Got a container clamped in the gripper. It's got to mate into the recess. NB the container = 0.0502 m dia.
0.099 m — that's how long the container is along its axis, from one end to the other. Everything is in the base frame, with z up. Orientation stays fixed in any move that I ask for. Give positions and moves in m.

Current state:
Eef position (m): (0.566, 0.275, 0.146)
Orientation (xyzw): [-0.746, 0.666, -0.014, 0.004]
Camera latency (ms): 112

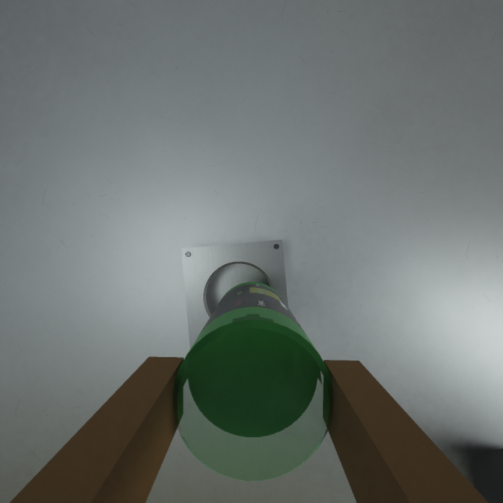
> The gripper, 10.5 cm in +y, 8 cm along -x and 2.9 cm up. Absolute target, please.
(0.486, 0.380, 0.175)
